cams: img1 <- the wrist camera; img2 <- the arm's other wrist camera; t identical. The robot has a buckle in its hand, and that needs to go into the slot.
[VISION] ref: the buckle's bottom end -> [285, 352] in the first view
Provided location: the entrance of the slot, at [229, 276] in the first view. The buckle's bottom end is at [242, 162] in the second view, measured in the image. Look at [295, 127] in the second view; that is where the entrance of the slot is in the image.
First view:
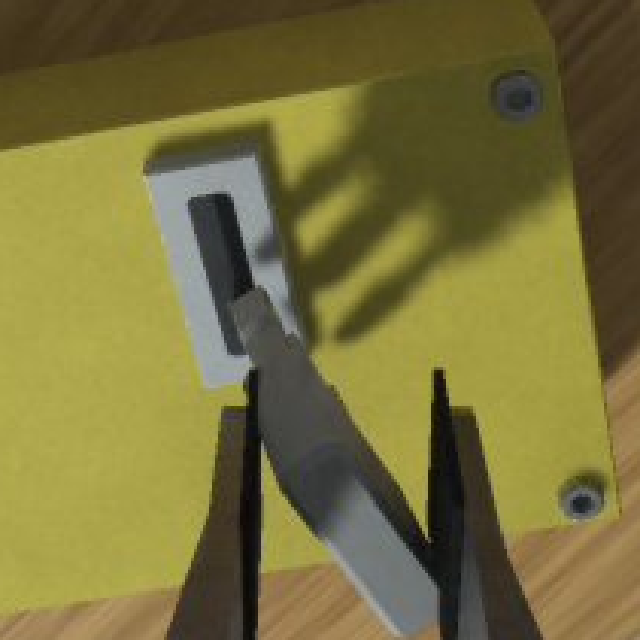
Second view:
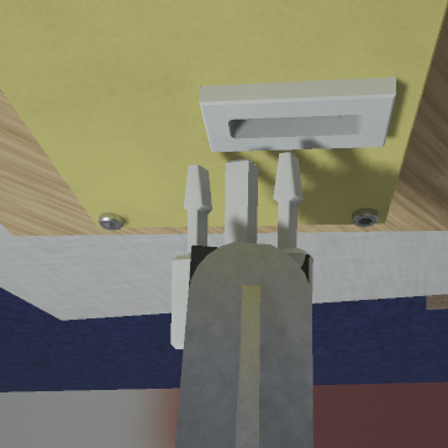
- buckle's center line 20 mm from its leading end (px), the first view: [329, 451]
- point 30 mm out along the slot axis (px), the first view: [212, 439]
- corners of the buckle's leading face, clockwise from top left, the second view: [187, 165], [290, 151], [299, 159], [199, 172]
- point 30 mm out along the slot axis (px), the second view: [292, 282]
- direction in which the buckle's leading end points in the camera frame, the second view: [0.02, -1.00, -0.03]
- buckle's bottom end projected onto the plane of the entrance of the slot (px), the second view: [242, 146]
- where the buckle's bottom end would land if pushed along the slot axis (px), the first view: [286, 334]
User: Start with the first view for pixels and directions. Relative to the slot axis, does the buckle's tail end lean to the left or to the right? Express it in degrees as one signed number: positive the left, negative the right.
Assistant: -15
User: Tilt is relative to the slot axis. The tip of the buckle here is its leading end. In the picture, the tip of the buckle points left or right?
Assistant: left
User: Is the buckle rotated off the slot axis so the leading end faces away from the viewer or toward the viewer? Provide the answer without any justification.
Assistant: away
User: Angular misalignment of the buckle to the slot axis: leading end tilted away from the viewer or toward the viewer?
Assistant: away
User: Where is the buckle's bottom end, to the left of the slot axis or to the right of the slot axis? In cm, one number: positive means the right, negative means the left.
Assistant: 0.8
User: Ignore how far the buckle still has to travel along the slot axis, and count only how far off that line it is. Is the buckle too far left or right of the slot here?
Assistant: right
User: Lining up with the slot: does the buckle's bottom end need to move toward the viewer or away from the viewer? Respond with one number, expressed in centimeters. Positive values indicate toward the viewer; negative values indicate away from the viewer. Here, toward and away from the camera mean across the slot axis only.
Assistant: 0.8
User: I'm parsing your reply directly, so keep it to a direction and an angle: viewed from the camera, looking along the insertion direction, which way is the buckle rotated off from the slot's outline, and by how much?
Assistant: counterclockwise 18°
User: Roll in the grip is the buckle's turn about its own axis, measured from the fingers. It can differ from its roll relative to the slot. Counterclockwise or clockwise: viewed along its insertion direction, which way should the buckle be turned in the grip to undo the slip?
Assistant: It should be turned clockwise in the grip.
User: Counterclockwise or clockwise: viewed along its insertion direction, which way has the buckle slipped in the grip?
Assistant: It has slipped counterclockwise in the grip.
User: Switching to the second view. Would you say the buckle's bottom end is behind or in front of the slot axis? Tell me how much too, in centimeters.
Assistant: behind, 0.6 cm
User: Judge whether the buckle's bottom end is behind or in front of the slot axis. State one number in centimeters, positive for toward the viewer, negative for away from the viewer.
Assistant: -0.6
